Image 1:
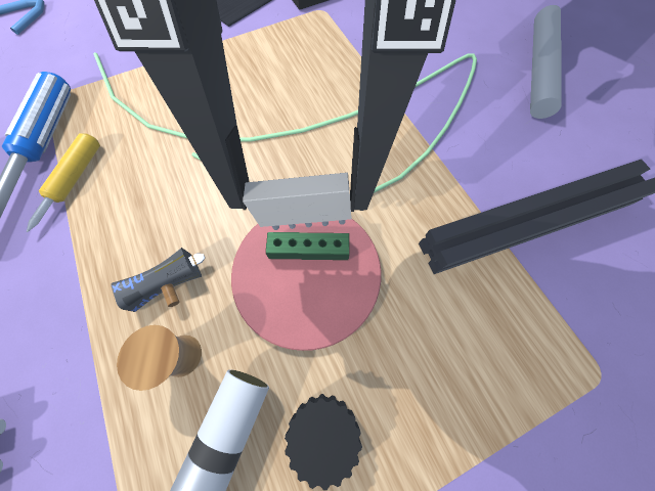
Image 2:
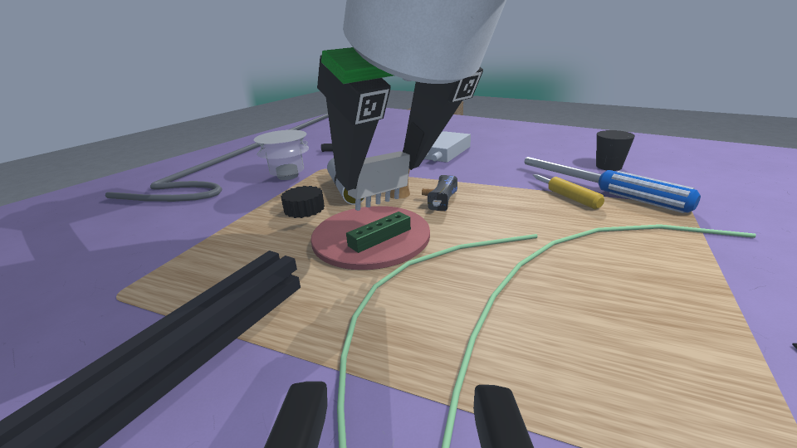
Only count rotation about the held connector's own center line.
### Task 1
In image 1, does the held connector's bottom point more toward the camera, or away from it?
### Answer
away
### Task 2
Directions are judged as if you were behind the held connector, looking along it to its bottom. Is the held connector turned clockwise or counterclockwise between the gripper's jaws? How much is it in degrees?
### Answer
counterclockwise, 3°
